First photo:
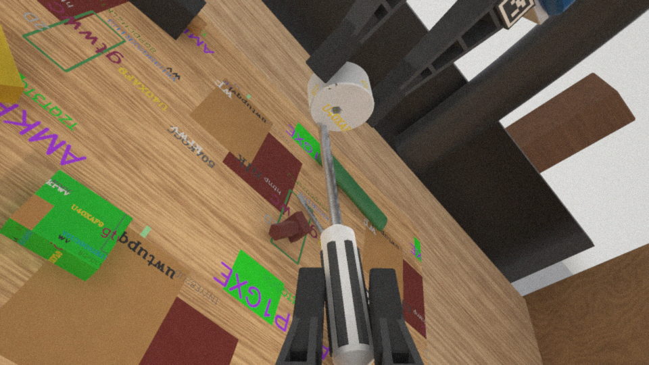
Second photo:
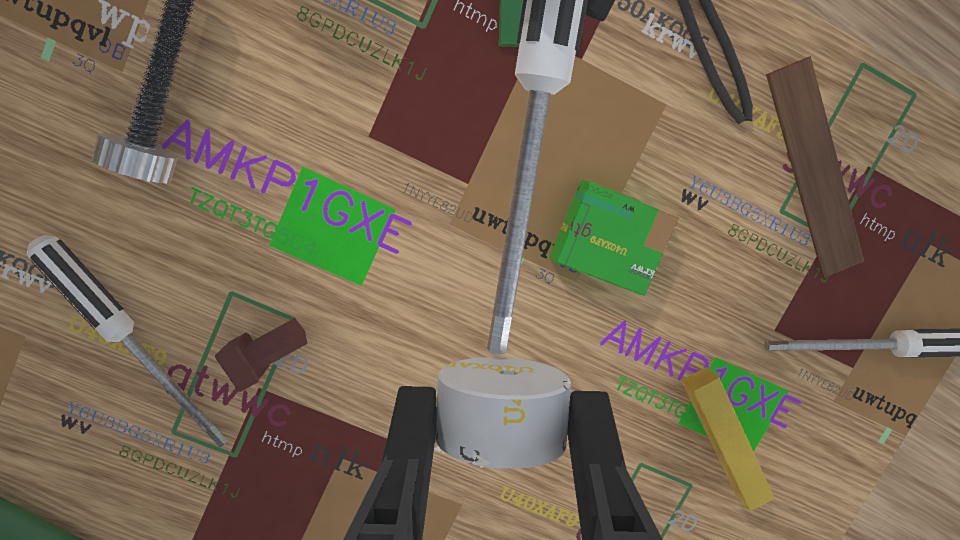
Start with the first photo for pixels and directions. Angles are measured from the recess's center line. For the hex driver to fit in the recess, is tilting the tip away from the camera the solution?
No
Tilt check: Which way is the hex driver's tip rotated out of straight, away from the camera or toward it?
The tip is rotated 8° away from the camera.
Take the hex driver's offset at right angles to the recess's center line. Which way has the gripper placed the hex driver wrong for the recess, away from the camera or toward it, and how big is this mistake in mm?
Away from the camera, 8.1 mm.
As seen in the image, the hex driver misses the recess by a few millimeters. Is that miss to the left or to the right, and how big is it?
To the left, 7.3 mm
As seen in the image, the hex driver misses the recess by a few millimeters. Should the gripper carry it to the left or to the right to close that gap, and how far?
To the right, 7.3 mm
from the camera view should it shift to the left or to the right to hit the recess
to the right
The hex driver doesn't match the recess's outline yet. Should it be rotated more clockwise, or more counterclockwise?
It should be rotated more counterclockwise.
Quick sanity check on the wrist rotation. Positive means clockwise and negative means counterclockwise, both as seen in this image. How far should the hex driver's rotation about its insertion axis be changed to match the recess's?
-11°
